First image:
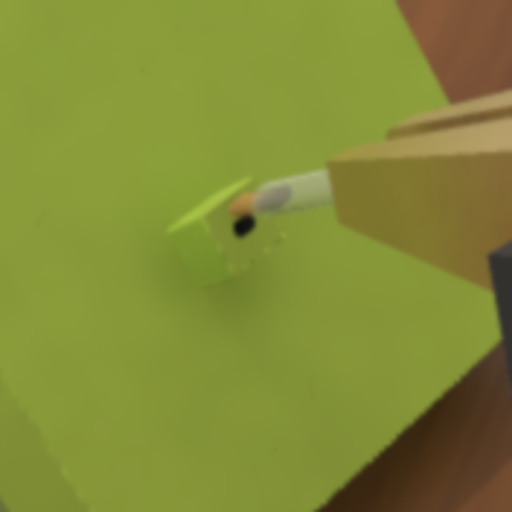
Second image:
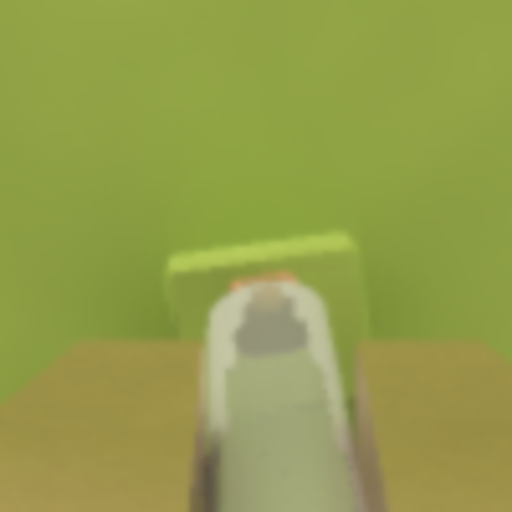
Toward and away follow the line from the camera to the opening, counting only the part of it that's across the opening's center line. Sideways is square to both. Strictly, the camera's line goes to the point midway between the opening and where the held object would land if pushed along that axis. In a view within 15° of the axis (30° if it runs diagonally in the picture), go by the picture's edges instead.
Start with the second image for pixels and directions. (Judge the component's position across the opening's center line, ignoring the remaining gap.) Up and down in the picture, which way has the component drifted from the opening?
Up
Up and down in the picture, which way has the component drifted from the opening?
Up
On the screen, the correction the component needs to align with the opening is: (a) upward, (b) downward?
(b) downward
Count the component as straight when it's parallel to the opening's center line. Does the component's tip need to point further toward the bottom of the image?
Yes
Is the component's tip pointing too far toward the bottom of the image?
No
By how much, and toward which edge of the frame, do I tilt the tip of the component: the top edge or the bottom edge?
8.7° toward the bottom edge
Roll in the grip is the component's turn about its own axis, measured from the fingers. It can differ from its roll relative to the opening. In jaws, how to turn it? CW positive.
+9.4°
